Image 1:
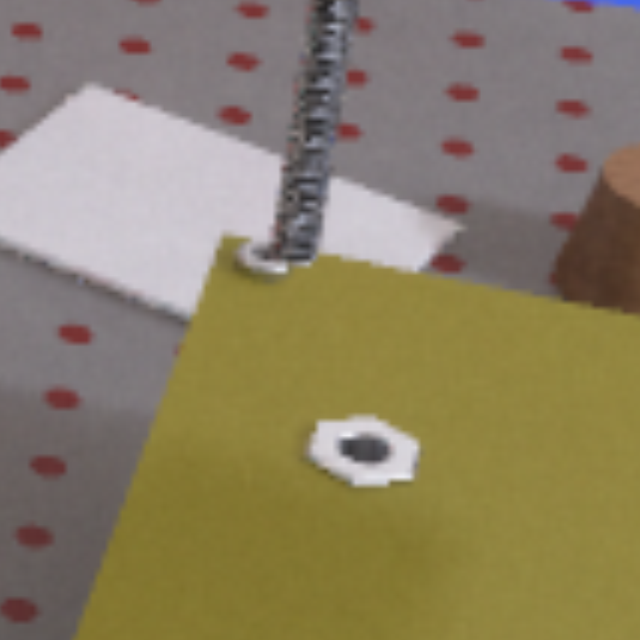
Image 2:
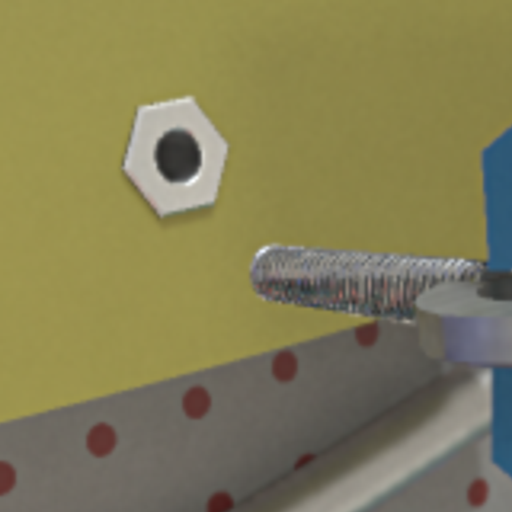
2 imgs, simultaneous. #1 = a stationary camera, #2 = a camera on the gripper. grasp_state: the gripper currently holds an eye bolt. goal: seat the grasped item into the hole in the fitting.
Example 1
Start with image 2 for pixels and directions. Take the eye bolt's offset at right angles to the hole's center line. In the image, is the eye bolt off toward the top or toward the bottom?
Bottom
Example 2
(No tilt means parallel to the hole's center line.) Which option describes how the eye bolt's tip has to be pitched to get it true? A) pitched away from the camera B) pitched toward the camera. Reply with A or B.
B
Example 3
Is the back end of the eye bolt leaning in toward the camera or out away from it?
toward
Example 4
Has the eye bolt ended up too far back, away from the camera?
No
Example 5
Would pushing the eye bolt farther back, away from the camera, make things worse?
No
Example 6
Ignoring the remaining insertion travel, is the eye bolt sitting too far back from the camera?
No.
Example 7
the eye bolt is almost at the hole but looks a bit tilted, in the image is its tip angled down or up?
its tip is angled up.
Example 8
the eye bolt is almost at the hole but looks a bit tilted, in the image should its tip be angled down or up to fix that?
its tip should be angled down.
